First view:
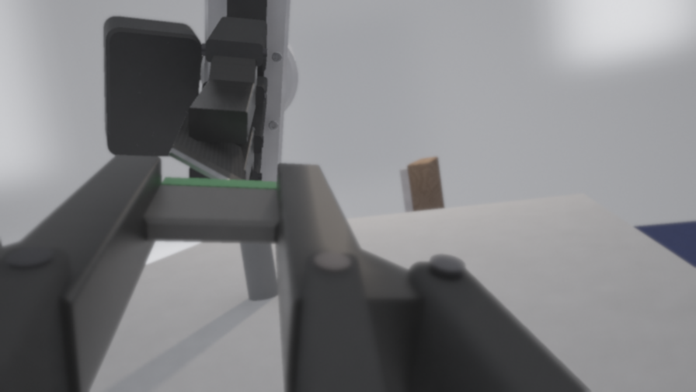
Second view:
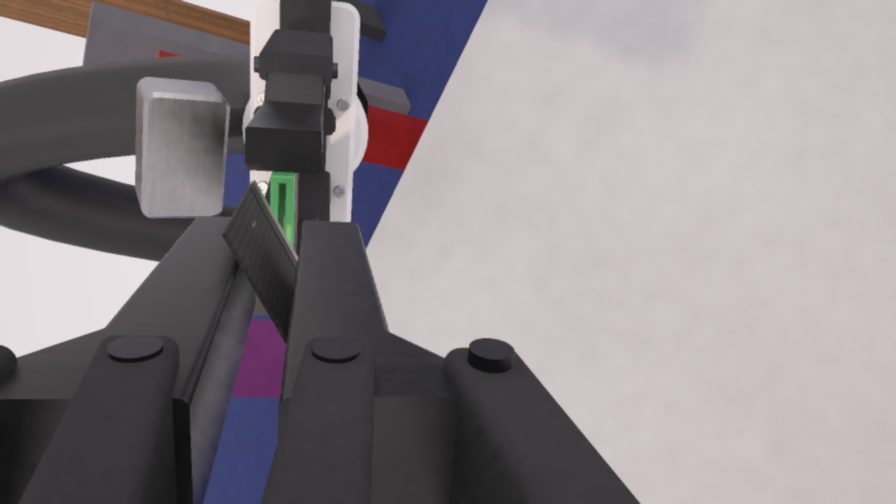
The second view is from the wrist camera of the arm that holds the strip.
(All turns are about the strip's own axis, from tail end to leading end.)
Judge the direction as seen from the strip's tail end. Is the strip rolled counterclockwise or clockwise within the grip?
Counterclockwise
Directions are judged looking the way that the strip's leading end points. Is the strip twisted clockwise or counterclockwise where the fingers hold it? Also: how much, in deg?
Counterclockwise, 29 degrees
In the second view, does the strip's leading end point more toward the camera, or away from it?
Away
